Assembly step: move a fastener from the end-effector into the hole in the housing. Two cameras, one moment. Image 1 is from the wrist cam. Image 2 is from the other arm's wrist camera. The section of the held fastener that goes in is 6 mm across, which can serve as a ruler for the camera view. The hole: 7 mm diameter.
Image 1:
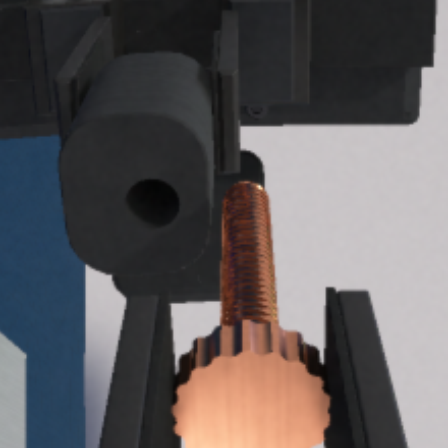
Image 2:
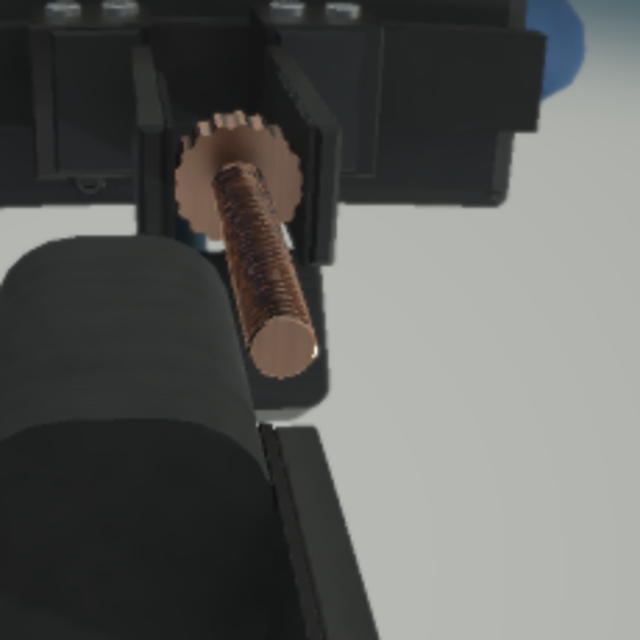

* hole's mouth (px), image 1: [152, 204]
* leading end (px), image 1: [246, 201]
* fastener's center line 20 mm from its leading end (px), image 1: [248, 285]
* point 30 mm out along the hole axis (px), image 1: [128, 327]
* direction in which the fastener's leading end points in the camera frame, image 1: [-0.04, -0.63, 0.78]
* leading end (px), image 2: [282, 349]
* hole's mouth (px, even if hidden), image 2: [138, 352]
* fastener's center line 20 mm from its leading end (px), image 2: [256, 249]
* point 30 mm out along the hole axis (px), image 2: [130, 227]
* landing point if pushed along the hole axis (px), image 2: [283, 350]
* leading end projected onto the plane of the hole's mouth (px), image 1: [246, 200]
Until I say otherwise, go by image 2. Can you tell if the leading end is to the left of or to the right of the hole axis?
right
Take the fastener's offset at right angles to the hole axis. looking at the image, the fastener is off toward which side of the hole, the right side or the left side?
the right side
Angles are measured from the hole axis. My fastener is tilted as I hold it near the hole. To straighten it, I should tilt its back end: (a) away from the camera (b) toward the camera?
a
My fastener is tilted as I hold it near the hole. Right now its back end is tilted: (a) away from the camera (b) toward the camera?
b
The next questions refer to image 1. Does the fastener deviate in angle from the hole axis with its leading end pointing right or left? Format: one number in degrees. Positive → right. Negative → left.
0
